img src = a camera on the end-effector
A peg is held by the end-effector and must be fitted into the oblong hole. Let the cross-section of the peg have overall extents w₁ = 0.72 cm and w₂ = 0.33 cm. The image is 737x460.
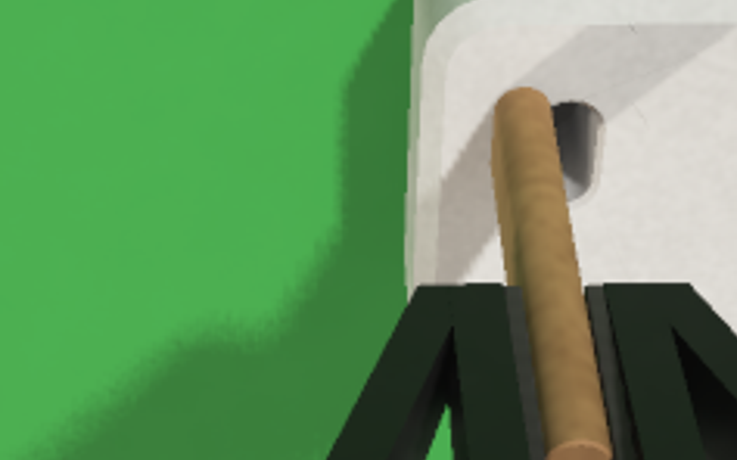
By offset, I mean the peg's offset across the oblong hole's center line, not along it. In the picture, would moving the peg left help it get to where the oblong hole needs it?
No

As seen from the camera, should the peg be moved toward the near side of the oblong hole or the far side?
far
